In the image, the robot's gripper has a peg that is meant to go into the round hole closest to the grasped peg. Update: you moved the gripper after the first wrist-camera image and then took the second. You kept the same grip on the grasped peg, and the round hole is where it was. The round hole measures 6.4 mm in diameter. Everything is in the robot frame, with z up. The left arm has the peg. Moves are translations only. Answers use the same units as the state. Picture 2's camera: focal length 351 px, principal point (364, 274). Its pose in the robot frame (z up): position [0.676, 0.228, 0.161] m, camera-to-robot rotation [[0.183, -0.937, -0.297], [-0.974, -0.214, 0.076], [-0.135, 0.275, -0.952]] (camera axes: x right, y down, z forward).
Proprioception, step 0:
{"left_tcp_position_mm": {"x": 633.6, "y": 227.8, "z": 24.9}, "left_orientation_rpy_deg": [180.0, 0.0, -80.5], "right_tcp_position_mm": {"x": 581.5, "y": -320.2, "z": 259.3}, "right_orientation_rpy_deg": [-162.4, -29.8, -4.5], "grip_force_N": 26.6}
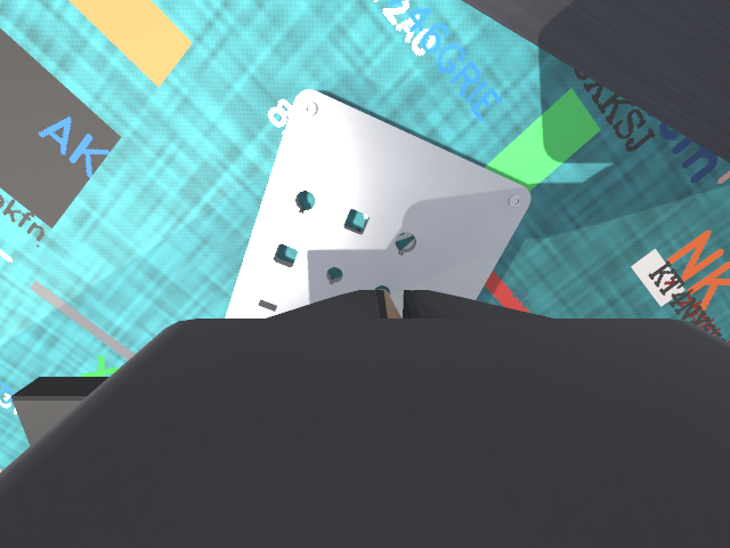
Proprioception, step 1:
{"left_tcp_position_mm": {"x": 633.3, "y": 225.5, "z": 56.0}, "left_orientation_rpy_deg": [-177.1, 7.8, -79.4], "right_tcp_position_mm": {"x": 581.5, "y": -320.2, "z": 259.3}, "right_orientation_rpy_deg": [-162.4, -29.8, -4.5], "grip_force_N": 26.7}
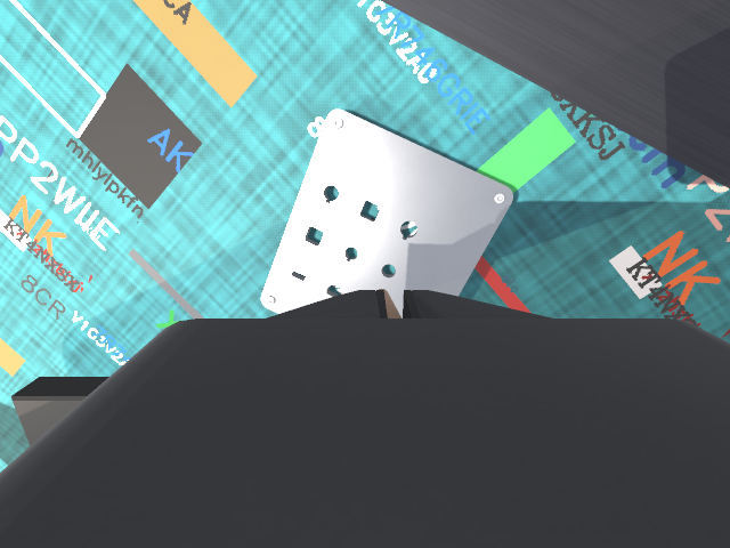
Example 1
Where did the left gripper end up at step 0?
{"x": 633.6, "y": 227.8, "z": 24.9}
